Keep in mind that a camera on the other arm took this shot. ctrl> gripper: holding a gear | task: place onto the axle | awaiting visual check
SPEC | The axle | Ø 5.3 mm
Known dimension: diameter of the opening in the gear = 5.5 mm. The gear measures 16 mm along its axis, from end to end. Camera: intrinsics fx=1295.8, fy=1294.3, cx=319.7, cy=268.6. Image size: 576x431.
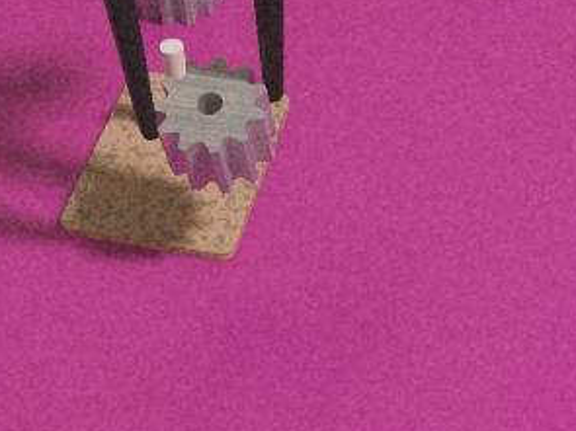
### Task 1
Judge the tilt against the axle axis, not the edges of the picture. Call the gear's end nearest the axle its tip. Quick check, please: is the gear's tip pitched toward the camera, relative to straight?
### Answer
No

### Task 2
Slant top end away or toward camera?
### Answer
away

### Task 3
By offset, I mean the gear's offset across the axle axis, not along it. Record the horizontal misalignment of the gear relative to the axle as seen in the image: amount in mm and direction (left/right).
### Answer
7.6 mm right

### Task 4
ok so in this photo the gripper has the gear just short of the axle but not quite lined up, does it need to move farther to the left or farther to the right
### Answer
farther to the left

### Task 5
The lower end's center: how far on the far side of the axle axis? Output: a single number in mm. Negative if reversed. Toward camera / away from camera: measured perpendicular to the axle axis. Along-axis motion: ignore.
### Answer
-36.4

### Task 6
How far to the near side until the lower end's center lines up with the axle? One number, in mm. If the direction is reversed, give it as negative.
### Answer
-36.4

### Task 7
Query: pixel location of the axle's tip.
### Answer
(171,46)

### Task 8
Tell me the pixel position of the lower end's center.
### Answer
(221,146)

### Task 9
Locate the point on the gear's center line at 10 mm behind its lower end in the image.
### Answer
(214,119)

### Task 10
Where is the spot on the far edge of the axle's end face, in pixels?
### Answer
(170,38)

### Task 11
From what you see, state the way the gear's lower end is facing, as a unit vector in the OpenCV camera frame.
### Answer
[0.09, 0.46, 0.88]

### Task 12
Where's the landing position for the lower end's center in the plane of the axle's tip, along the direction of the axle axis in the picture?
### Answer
(222,154)

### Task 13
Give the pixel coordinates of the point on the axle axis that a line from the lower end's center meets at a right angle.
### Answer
(170,38)
